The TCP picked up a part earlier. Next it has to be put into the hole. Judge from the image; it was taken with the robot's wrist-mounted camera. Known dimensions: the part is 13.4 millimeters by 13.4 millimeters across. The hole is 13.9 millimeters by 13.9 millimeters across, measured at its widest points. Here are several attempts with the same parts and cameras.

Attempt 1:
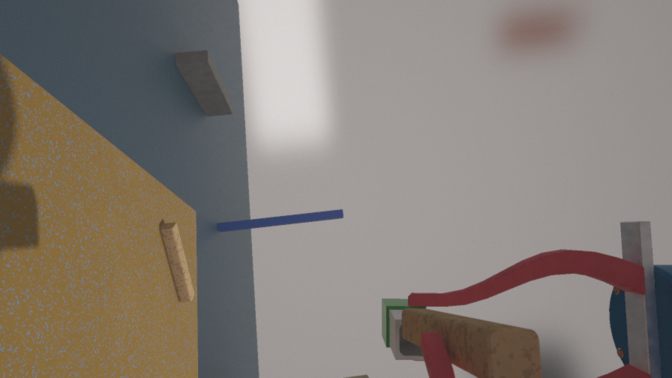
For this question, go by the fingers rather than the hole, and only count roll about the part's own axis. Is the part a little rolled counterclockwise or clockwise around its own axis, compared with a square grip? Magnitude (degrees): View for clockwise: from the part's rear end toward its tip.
0°
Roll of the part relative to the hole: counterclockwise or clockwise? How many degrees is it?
1° clockwise
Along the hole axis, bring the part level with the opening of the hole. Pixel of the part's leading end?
x=415, y=323
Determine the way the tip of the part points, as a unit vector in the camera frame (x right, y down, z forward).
[-0.10, 0.23, 0.97]

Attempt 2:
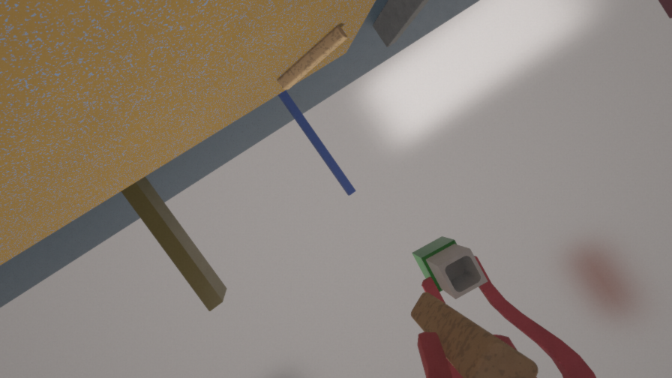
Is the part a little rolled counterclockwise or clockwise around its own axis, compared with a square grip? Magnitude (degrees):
31° clockwise
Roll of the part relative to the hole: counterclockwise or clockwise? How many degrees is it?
29° counterclockwise
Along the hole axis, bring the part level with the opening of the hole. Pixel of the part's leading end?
x=424, y=306
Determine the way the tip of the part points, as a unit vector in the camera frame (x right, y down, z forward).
[0.01, 0.12, 0.99]

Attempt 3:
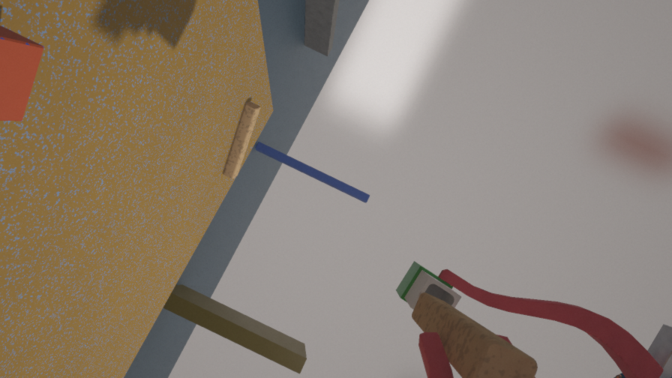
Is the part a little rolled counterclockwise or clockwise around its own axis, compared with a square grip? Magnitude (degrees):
23° clockwise
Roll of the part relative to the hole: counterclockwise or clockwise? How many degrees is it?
8° counterclockwise
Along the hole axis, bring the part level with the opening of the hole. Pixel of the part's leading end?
x=425, y=305
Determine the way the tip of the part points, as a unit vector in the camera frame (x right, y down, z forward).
[0.01, 0.12, 0.99]

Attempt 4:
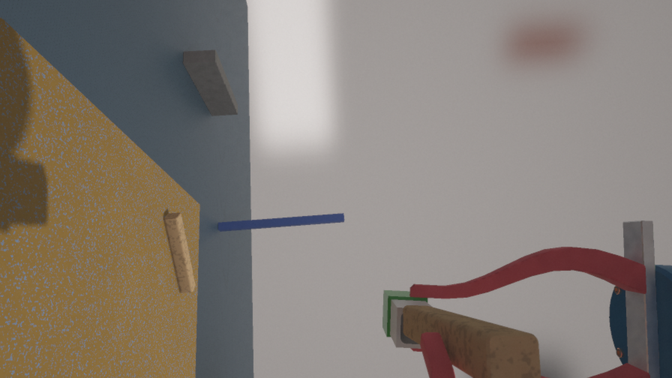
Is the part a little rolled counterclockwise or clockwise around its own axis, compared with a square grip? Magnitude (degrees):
0°
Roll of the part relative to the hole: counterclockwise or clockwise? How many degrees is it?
1° counterclockwise
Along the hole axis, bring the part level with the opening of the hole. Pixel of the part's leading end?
x=416, y=319
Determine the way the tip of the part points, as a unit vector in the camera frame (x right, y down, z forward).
[-0.09, 0.20, 0.98]
